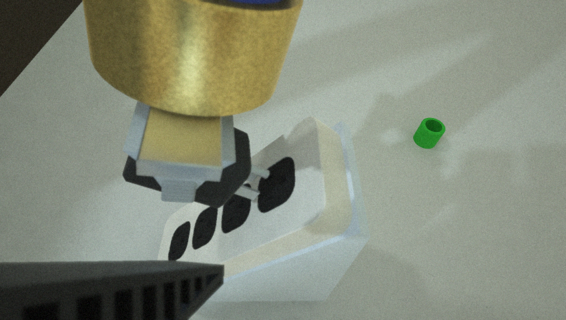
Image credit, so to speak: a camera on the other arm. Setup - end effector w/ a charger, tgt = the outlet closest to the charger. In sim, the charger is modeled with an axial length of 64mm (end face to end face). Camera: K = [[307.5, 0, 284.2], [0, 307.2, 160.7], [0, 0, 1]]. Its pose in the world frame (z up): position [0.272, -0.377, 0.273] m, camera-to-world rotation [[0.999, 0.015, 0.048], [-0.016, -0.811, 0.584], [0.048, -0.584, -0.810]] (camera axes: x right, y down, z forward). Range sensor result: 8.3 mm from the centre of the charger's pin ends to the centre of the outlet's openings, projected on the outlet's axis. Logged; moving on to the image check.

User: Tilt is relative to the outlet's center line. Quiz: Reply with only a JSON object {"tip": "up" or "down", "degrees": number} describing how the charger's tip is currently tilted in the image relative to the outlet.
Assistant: {"tip": "up", "degrees": 3}
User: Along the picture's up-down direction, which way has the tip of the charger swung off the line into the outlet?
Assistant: Upward
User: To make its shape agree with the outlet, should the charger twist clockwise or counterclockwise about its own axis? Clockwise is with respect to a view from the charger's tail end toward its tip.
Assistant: Clockwise
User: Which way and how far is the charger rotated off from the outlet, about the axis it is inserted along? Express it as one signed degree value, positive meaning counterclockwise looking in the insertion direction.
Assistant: +11°
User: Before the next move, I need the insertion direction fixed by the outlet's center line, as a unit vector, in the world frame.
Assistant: [0.77, 0.00, -0.64]
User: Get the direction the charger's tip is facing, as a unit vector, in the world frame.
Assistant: [0.82, 0.00, -0.57]
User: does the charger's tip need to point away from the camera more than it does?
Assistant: yes
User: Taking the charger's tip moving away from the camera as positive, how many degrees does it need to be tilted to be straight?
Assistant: 4°
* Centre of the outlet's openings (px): [275, 184]
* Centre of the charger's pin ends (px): [261, 181]
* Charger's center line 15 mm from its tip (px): [237, 172]
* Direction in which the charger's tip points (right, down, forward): [0.79, 0.34, 0.50]
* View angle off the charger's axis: 63°
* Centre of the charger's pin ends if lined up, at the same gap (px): [263, 179]
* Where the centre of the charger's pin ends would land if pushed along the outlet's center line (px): [273, 186]
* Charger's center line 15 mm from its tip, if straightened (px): [238, 170]
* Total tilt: 5°
